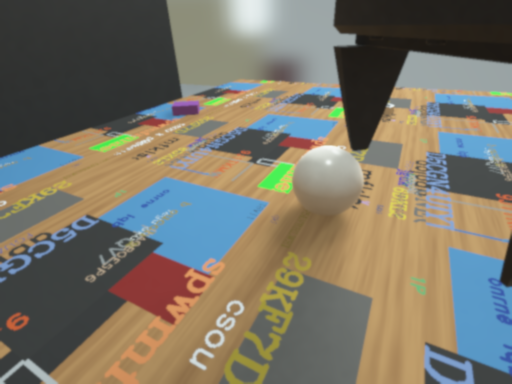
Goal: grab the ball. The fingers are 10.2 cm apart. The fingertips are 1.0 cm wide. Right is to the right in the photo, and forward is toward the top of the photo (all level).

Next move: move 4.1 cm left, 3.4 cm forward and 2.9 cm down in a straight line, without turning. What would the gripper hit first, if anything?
The ball
